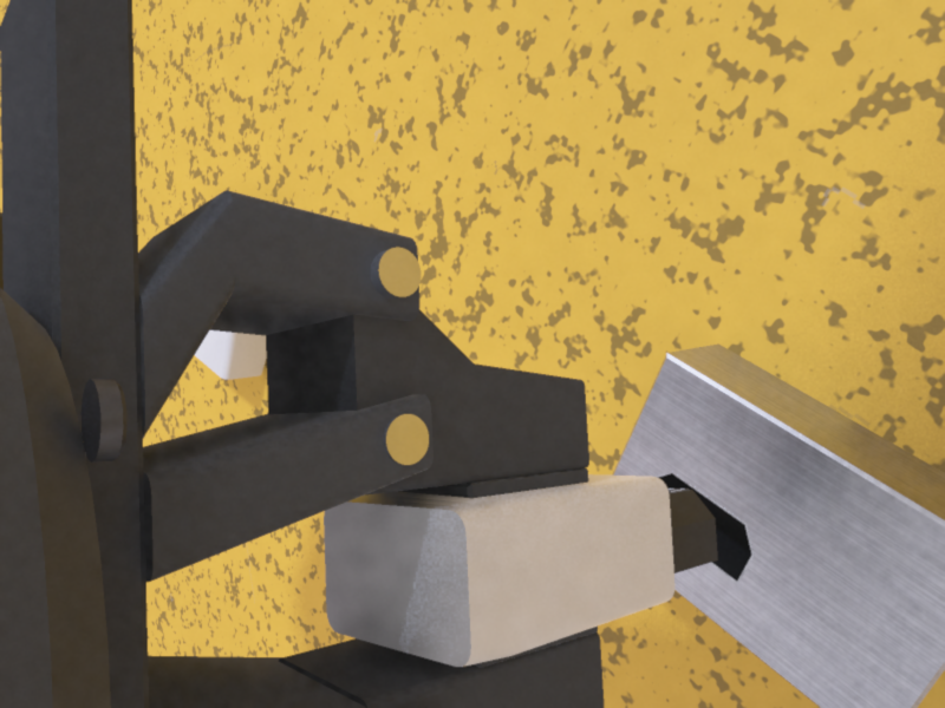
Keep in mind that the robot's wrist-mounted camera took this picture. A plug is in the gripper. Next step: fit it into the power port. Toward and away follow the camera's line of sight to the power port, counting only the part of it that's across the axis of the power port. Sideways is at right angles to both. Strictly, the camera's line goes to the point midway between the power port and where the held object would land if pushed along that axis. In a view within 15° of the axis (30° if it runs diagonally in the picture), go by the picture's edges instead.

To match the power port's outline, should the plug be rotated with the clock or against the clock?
with
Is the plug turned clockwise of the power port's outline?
No.
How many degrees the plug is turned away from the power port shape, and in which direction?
34° counterclockwise
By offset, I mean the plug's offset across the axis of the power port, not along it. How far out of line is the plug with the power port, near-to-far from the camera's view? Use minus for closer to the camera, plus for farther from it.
-8.9 mm
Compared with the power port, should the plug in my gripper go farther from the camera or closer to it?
It should go farther from the camera.
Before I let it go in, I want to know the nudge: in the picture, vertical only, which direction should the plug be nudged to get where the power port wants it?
Down
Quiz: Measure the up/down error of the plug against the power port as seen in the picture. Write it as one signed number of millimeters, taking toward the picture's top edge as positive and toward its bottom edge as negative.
+2.9 mm
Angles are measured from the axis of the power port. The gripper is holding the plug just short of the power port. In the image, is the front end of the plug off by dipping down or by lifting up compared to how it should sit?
down
